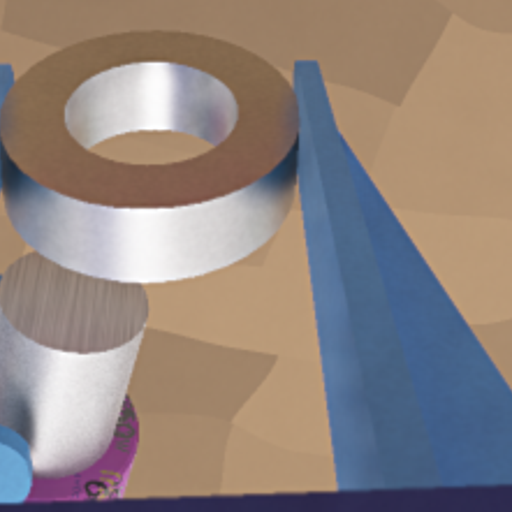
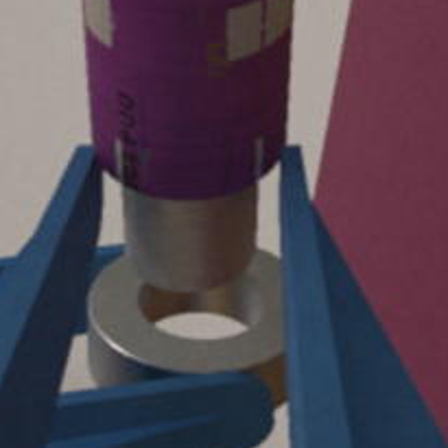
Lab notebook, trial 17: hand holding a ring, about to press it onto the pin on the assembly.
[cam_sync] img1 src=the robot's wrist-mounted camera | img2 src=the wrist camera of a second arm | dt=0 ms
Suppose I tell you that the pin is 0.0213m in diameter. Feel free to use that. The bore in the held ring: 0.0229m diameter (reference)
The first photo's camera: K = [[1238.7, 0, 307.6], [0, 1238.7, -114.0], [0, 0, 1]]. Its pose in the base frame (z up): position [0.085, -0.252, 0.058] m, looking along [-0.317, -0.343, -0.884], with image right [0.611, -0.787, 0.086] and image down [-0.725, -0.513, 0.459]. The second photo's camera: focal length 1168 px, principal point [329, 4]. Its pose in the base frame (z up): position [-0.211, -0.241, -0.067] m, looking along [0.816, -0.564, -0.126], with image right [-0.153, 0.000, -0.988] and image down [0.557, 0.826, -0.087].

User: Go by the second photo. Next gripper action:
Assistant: Tilt the ring's tail end 3° to the right and 13° further from the camera, pivoting on its leading end. Shift the ring 2.0 mm to the left and 6.2 mm nearer to the camera. Then guide it straight on.
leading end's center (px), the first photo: [151, 179]
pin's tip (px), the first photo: [74, 297]
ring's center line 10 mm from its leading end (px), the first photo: [151, 119]
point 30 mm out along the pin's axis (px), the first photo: [122, 120]
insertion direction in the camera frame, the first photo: [-0.27, 0.90, 0.35]
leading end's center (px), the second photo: [203, 298]
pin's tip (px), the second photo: [191, 242]
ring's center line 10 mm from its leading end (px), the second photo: [199, 344]
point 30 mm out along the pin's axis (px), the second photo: [191, 363]
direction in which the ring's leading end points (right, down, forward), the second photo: [0.10, -0.93, -0.36]
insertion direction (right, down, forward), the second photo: [0.06, -0.83, -0.56]
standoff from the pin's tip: 20.3 mm
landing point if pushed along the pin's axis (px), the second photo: [203, 215]
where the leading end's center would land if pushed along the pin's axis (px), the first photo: [119, 295]
